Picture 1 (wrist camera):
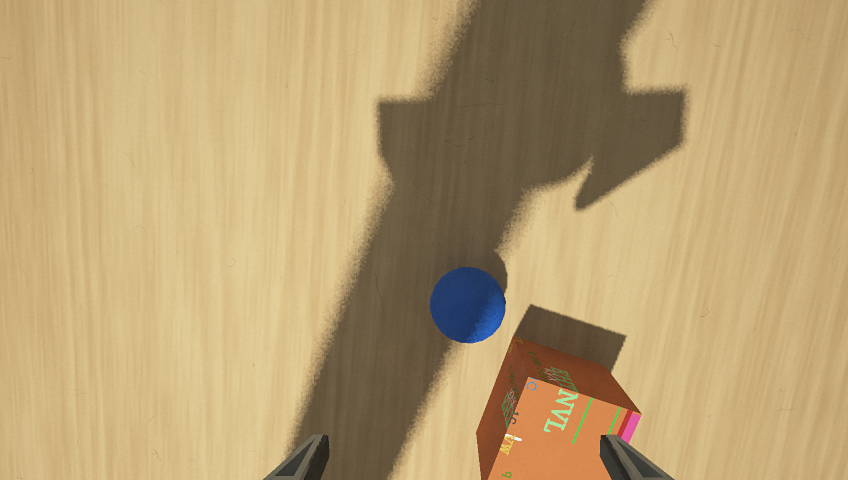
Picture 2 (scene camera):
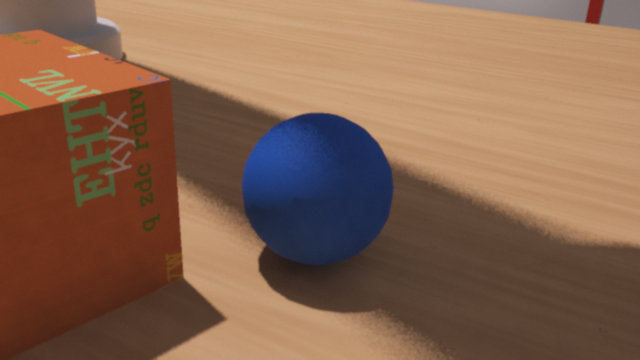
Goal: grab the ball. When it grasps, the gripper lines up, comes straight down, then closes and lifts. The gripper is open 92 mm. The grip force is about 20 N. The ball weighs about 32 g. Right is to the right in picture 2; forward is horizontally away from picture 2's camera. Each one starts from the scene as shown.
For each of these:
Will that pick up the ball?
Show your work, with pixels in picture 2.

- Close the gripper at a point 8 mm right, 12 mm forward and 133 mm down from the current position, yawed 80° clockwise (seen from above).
Open fingertips: (208, 131) and (472, 165)
Their height above the table: 29 mm
Way in: clear.
The fingers overlap it by 9 mm from their tips.
They meet a corner or a slope.
That's too steep for friction to hold.
Answer: No

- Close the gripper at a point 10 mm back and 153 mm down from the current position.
Open fingertips: (232, 308) and (357, 177)
Their height above the table: 8 mm
Way in: clear.
The fingers overlap it by 39 mm from their tips.
Width at the pads: 46 mm
Once gripped, the pads press on it head-on.
Weight: about 32 g
Center of mass: (317, 188), 3 mm horizontally from the middle of where it's gripped
The pads can hold that.
Answer: Yes
